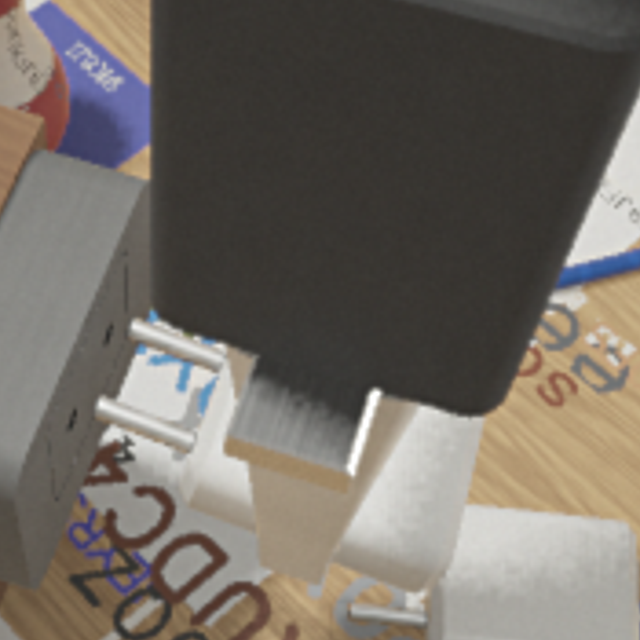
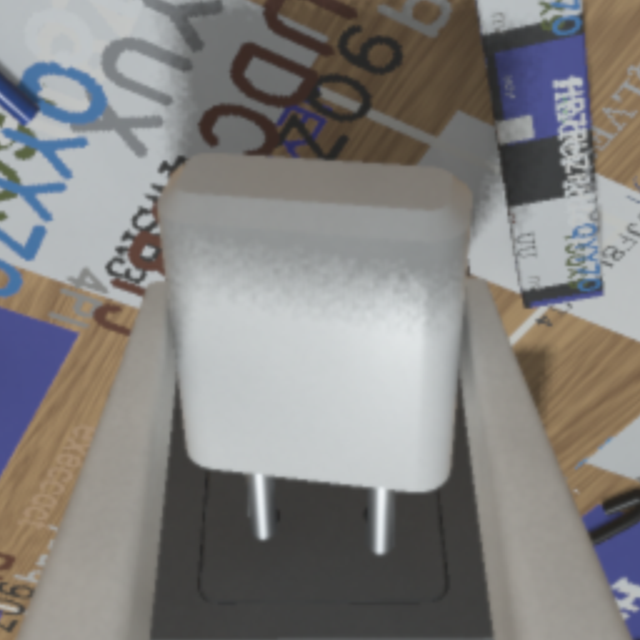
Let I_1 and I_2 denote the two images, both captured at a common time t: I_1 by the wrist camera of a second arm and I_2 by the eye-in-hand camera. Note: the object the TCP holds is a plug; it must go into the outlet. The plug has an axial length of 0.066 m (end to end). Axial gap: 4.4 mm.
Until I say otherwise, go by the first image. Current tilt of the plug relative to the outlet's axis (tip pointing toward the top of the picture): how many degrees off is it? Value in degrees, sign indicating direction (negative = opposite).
4
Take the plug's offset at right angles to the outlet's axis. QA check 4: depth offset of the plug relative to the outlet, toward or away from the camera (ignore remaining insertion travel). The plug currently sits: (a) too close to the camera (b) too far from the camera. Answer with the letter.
a
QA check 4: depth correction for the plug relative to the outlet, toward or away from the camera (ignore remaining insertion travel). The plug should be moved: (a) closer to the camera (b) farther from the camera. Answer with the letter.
b
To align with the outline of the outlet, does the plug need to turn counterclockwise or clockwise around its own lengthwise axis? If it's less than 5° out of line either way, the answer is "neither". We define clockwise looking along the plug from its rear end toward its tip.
counterclockwise
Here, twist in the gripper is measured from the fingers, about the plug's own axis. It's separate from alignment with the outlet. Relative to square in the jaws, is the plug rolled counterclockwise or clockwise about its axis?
clockwise
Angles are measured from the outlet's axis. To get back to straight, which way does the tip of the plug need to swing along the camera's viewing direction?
Away from the camera
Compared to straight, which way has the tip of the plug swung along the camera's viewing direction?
Toward the camera
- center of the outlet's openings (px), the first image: (90, 377)
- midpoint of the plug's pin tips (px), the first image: (112, 365)
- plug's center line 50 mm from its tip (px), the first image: (373, 465)
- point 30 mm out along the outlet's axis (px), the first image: (245, 426)
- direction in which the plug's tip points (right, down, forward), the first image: [-0.93, -0.36, 0.03]
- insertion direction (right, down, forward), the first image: [-0.94, -0.29, 0.17]
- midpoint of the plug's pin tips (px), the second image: (321, 537)
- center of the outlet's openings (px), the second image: (321, 515)
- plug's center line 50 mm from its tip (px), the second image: (316, 287)
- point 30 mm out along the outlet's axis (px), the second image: (320, 403)
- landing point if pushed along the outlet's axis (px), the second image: (321, 552)
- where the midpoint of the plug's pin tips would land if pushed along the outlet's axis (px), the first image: (89, 358)
